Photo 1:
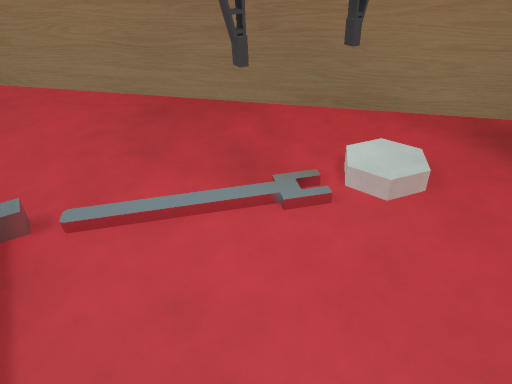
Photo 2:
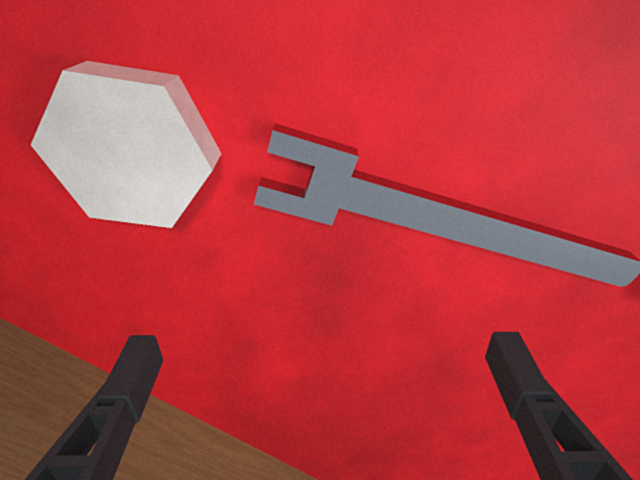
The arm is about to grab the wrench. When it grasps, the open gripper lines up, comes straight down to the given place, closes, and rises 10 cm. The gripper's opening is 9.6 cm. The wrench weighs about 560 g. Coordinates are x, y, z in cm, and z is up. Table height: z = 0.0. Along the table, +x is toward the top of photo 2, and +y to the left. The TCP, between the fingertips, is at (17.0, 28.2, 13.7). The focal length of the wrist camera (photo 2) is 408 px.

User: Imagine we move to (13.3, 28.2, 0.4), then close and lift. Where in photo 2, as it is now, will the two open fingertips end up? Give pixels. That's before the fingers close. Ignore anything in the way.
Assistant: (242, 222) and (398, 221)

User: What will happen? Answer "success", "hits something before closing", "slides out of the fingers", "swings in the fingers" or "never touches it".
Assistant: hits something before closing

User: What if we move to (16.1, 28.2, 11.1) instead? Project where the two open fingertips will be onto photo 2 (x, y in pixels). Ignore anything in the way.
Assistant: (189, 307) and (456, 304)
